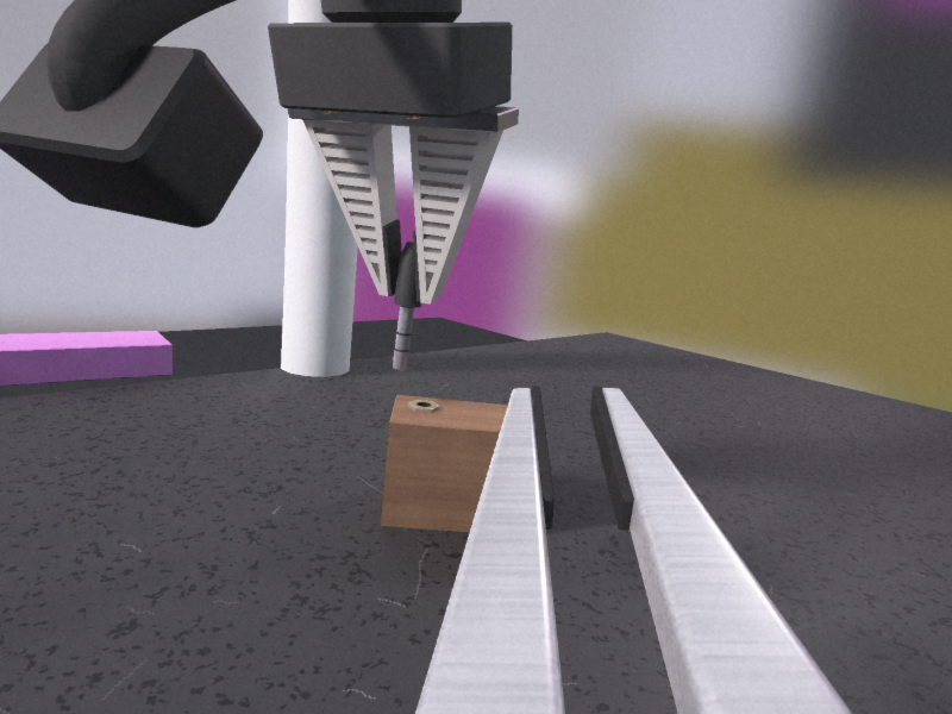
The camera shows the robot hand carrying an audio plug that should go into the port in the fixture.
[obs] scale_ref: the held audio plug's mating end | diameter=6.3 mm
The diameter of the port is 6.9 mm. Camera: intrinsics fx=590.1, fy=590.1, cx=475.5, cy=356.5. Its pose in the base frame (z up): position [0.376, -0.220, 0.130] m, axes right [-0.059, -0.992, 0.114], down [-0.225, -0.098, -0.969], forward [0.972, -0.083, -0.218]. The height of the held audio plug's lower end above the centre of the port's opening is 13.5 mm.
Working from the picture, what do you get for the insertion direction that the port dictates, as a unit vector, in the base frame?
[0.00, 0.00, -1.00]
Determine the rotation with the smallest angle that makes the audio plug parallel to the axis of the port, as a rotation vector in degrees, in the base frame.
[-2, 1, 0]
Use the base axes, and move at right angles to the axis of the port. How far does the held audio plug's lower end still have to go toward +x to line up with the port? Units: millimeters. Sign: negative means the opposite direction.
-5.8
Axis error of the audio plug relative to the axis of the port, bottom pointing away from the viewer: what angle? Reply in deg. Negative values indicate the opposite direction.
+1.1
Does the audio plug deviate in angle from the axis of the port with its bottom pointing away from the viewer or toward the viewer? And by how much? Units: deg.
away, 1.1°
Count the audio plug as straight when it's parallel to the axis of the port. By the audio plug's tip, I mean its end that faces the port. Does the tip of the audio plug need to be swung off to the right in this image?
Yes.
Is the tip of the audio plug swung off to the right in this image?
No.
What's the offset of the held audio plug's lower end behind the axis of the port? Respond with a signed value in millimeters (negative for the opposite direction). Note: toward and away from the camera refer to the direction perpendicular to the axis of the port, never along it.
+6.1
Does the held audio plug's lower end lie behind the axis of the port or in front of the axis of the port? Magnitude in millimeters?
behind, 6.1 mm
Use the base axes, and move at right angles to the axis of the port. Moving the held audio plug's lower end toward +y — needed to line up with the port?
no
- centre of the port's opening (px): (424, 404)
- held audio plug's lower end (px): (399, 369)
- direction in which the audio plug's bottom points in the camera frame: [-0.16, 0.96, 0.23]
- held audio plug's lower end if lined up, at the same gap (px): (426, 375)
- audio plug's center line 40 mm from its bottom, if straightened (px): (406, 281)
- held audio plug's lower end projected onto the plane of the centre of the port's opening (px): (396, 398)
